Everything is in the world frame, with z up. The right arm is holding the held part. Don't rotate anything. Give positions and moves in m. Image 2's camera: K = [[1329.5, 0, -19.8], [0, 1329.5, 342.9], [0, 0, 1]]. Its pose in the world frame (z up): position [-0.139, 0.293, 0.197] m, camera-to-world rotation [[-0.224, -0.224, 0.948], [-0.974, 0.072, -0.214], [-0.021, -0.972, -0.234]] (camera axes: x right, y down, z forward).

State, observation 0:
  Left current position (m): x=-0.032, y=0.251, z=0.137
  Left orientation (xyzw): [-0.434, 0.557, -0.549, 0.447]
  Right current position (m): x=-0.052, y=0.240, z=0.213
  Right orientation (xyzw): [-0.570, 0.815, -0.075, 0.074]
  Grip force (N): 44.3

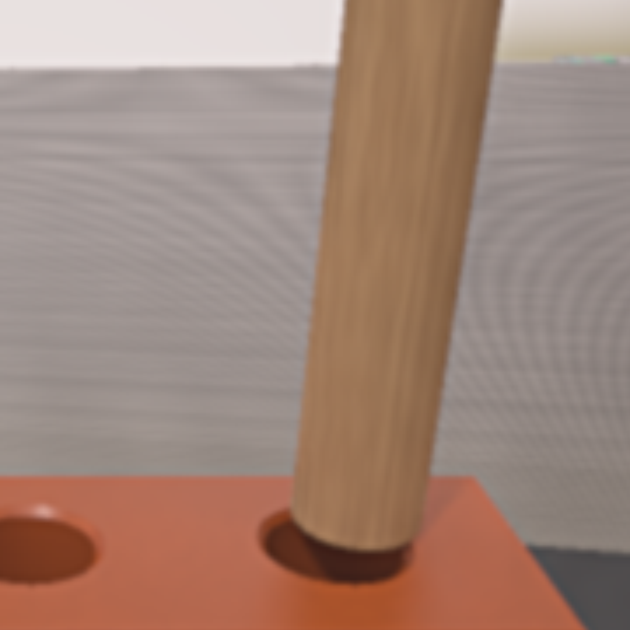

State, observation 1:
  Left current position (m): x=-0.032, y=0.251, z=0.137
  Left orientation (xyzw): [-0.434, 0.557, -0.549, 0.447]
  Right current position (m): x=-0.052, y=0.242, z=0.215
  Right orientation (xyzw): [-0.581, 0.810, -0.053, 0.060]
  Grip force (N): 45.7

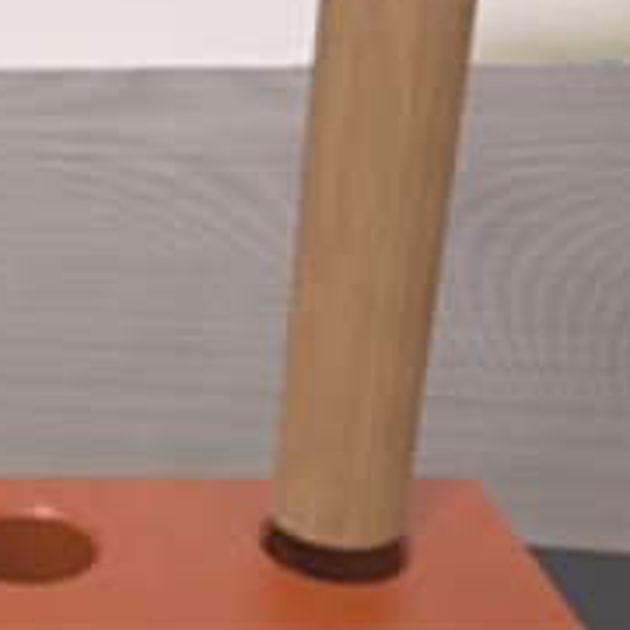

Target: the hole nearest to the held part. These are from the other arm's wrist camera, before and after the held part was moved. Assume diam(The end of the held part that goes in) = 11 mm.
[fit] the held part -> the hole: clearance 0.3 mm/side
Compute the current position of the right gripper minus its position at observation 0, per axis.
x=0.000, y=0.002, z=0.002
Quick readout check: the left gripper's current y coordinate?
0.251 m
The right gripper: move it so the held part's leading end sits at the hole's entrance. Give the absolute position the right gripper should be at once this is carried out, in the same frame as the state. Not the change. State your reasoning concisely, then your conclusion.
Now at x=-0.052, y=0.242, z=0.215
Move by x=0.000, y=0.000, z=-0.003
x: -0.052 + 0.000 = -0.052
y: 0.242 + 0.000 = 0.242
z: 0.215 - 0.003 = 0.212
Answer: x=-0.052, y=0.242, z=0.212
